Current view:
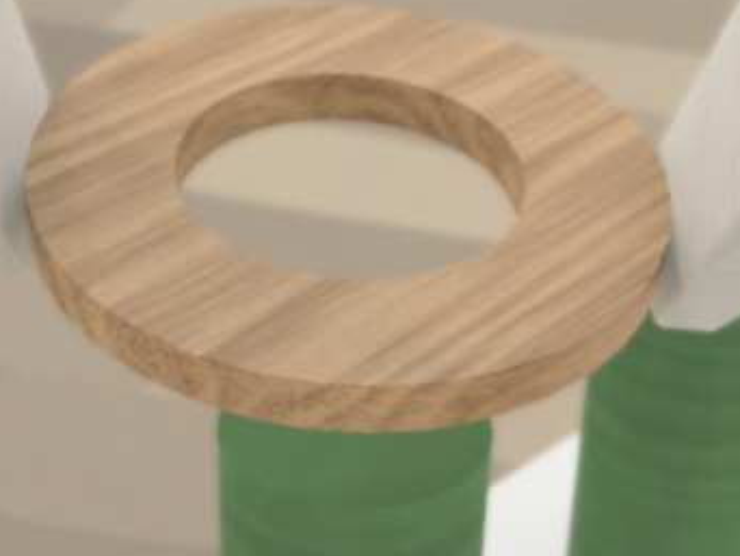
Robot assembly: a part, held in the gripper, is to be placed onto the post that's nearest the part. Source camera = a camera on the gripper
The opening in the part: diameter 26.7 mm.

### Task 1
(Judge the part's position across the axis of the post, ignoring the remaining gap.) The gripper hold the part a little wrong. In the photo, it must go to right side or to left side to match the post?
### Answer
Right side

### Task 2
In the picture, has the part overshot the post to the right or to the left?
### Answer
It has overshot to the left.

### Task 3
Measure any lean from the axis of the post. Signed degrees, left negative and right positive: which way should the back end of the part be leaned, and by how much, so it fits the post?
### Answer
-3°

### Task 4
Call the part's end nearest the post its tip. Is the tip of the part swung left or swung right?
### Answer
It's swung left.

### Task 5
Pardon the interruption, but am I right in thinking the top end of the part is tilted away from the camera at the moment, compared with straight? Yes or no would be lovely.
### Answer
No
